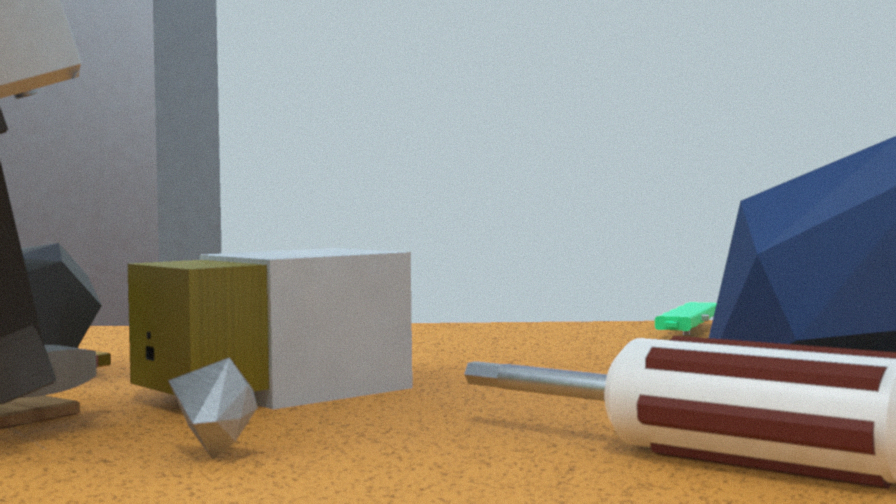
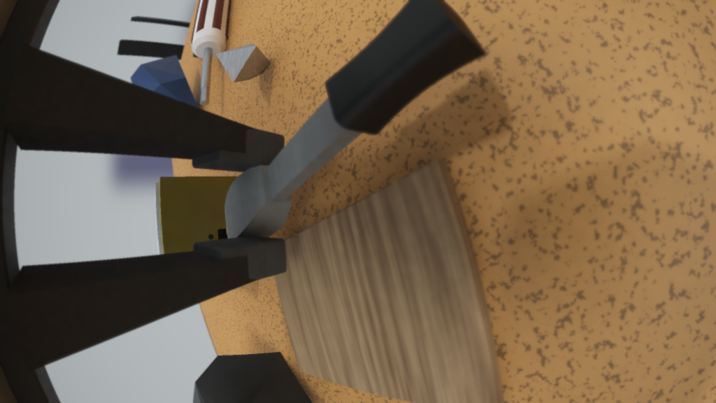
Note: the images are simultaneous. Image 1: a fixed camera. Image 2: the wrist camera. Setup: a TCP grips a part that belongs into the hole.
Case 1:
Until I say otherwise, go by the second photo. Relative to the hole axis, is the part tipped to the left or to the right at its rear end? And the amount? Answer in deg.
2° left
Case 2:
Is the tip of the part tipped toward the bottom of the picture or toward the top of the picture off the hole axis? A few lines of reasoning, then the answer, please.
Tip at (231, 233)
50 mm back along its center line: (301, 157)
If it were straight, that would be at (312, 234)
The difference has a component of 77.9 px toward the top of the picture
At about 5.64 px/mm, that's 77.9 / 5.64 = 13.8 mm
Its rear end leans asin(13.8 / 50) = 16° that way, so its tip points toward the bottom of the picture
=> Down
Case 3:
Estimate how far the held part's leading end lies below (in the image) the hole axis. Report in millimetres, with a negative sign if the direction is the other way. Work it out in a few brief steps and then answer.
Tip at (231, 233), hole at (222, 235)
Gap along the axis ≈ 12.7 mm
Pushed straight in, it lands at (222, 232)
Its miss has a component of 2.9 px toward the top of the picture
Scale that way ≈ 2.73 px/mm
Offset = 2.9 / 2.73 = 1.1 mm
=> -1.1
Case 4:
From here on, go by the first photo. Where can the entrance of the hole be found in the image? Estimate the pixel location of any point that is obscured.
(149, 353)
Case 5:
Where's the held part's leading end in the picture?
(104, 358)
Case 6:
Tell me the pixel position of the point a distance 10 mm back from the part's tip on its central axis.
(72, 363)
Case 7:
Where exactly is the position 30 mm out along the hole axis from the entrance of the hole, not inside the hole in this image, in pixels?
(34, 365)
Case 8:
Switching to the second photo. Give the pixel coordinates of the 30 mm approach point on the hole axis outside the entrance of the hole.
(249, 237)
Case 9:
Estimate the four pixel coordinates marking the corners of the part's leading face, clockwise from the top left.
(225, 226), (235, 225), (237, 239), (227, 240)
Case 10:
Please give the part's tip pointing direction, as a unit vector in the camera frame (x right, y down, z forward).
[-0.62, 0.37, 0.70]
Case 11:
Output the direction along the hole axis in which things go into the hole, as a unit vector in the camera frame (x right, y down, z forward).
[-0.67, 0.09, 0.74]
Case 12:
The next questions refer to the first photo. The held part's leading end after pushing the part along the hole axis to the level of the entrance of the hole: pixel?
(151, 353)
